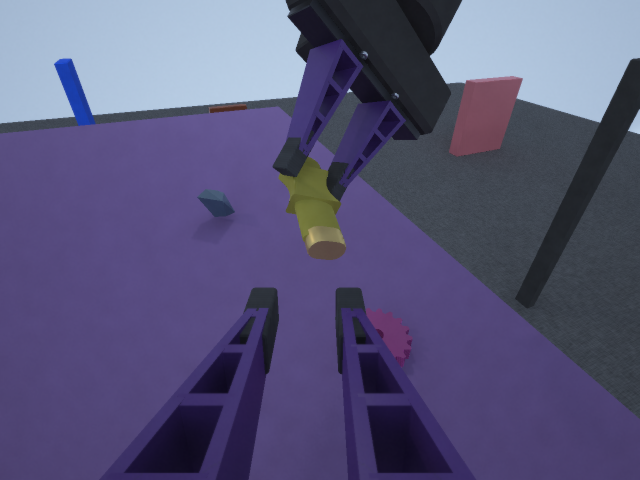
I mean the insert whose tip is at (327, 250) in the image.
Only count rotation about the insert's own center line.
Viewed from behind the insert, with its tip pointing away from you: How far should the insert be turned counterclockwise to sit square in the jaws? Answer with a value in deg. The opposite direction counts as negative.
26

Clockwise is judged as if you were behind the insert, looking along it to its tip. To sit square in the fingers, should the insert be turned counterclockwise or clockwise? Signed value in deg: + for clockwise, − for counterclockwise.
-26
